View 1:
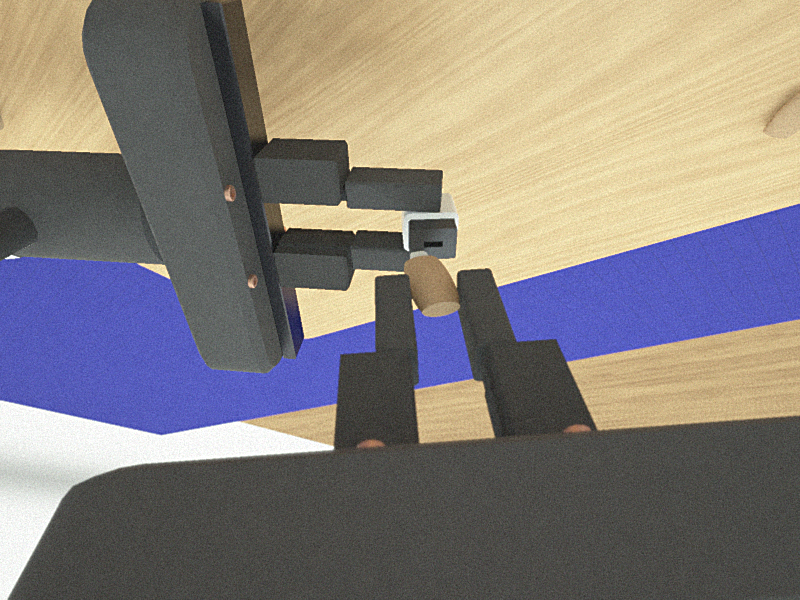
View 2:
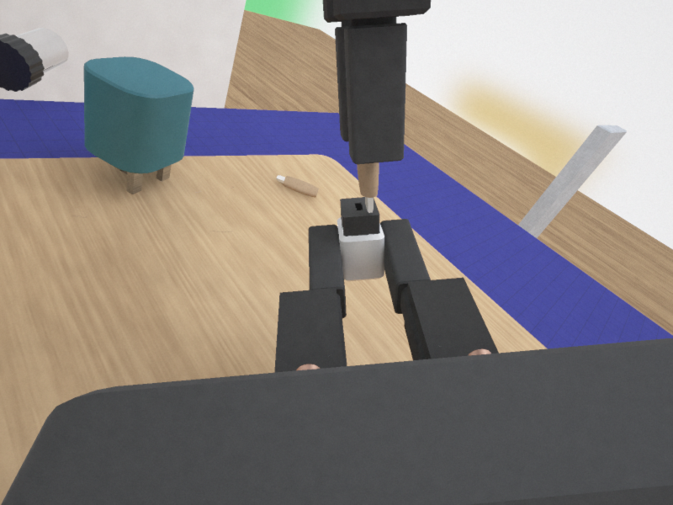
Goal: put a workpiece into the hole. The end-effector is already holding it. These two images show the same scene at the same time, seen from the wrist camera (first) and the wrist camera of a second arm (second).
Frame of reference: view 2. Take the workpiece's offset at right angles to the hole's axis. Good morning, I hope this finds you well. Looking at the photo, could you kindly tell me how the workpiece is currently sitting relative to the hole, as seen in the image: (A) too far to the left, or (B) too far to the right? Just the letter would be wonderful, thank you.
B

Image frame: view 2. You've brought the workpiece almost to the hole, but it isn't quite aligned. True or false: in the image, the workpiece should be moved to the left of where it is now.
True

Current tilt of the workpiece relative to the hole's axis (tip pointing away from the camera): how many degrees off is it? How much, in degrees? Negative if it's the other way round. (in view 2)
-8.3

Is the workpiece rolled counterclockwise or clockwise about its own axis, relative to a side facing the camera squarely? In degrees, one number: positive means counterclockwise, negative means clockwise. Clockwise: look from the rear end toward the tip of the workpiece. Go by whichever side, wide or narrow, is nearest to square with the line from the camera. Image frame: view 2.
+8.8

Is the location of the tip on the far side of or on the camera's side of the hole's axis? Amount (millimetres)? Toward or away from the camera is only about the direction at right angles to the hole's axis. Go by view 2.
5.0 mm to the camera's side

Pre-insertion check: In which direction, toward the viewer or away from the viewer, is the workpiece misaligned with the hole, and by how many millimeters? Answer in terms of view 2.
Toward the viewer, 5.0 mm

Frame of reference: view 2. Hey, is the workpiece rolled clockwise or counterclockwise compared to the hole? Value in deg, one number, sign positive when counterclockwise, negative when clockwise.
+2.2
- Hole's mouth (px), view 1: [433, 244]
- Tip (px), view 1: [417, 253]
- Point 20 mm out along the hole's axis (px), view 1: [440, 280]
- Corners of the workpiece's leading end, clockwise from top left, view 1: [411, 252], [422, 250], [422, 253], [411, 255]
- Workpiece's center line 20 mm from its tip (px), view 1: [432, 288]
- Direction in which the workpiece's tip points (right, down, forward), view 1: [-0.20, -0.60, 0.77]
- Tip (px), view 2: [369, 211]
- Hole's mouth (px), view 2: [358, 206]
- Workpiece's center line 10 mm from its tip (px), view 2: [368, 179]
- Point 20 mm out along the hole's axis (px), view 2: [356, 145]
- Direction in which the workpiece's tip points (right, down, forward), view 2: [0.07, 0.93, 0.37]
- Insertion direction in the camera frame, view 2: [0.06, 0.87, 0.50]
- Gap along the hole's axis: 0.4 mm
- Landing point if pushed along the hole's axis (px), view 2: [369, 212]
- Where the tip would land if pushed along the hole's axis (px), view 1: [417, 252]
